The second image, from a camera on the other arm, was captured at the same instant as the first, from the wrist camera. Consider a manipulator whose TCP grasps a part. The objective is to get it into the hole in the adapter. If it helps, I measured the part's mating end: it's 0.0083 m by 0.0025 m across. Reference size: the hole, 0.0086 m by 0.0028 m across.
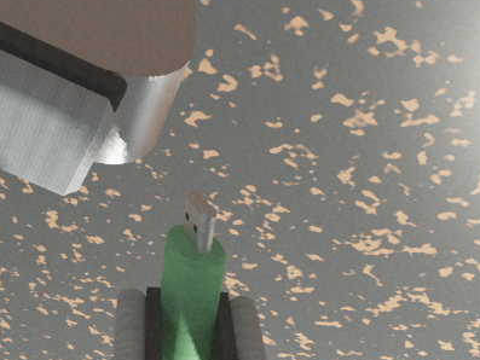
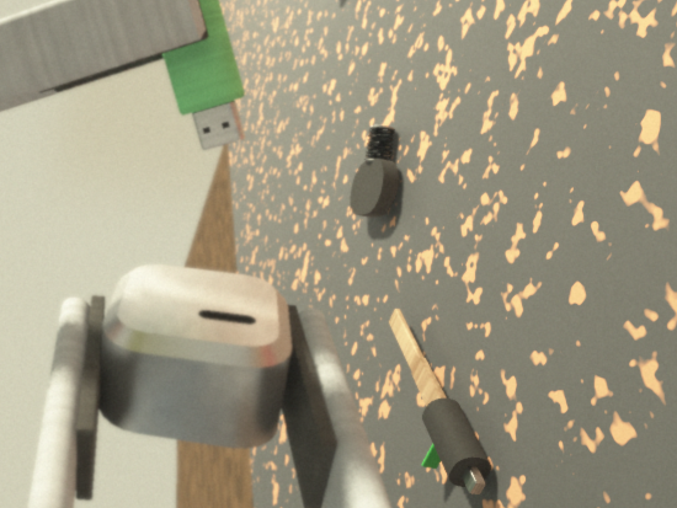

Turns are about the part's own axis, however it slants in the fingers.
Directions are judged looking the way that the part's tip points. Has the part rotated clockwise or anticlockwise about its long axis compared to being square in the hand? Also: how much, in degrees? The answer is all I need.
Clockwise, 18°
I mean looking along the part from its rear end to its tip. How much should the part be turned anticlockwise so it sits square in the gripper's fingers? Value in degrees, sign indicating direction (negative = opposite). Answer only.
18
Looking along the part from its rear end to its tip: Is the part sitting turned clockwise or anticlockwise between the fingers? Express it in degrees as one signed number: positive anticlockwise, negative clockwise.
-18
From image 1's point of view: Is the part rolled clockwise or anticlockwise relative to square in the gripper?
Anticlockwise
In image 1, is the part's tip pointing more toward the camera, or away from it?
Toward
